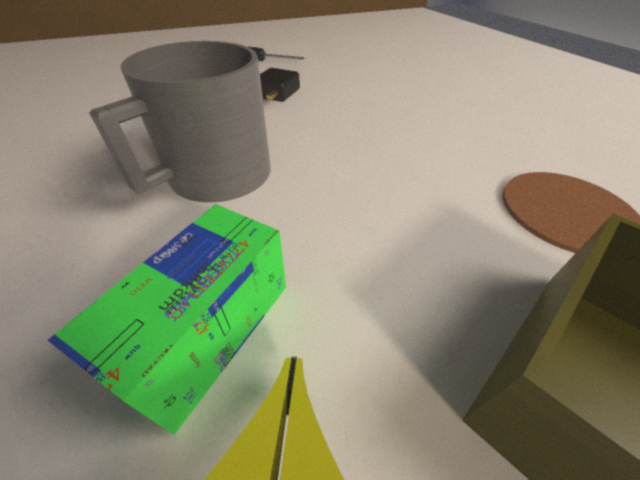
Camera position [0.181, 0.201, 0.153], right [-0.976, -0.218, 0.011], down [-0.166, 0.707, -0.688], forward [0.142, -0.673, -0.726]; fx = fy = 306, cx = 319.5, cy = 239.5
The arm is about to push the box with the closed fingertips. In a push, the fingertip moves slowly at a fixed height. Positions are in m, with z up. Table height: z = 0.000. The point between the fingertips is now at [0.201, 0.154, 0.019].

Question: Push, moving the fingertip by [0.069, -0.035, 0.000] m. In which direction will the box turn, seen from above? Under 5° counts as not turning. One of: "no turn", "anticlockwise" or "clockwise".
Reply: anticlockwise

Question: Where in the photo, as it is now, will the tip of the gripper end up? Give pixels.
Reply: [188, 274]
